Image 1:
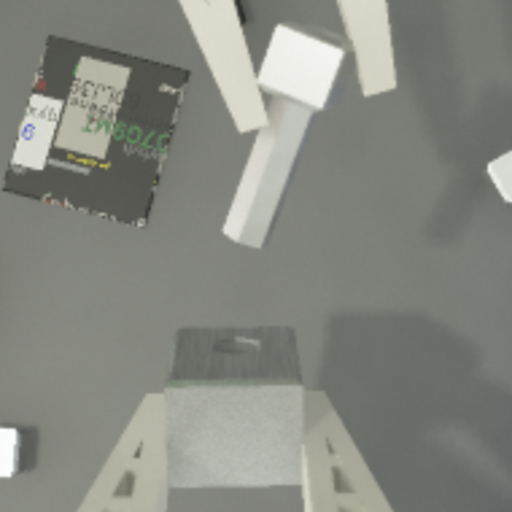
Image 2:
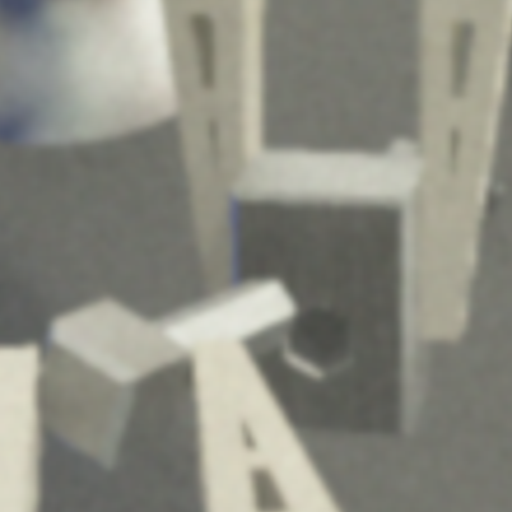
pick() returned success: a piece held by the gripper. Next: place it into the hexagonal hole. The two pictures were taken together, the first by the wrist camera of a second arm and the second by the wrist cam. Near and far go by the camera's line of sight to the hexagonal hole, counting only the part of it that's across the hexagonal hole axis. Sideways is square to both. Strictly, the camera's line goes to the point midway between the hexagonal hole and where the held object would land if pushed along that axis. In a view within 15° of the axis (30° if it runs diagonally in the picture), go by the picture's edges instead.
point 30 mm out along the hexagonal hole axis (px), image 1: (231, 155)
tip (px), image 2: (266, 312)
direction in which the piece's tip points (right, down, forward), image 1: [-0.34, 0.91, 0.24]
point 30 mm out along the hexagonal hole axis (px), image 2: (266, 454)
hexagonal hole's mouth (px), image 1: (235, 345)

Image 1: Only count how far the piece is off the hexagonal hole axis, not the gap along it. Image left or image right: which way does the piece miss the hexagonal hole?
Image right
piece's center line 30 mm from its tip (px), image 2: (87, 393)
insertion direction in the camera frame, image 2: [0.21, -0.21, 0.95]
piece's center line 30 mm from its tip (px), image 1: (317, 43)
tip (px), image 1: (245, 238)
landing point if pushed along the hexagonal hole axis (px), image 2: (301, 249)

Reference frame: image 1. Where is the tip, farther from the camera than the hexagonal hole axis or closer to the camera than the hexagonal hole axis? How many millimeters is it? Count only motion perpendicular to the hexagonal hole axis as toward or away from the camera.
closer, 10.4 mm

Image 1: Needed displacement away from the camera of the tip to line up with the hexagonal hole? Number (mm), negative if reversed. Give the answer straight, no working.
10.4
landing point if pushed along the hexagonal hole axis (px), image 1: (247, 366)

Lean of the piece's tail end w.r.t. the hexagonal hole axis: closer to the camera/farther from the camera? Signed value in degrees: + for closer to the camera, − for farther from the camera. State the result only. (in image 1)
4.8
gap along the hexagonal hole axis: 19.5 mm
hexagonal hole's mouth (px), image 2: (319, 339)

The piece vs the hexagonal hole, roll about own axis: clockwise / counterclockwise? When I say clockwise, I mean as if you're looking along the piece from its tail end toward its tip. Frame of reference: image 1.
clockwise

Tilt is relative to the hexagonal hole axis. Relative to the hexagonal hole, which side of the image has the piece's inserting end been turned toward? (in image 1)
Left

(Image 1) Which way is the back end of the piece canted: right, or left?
It's canted right.
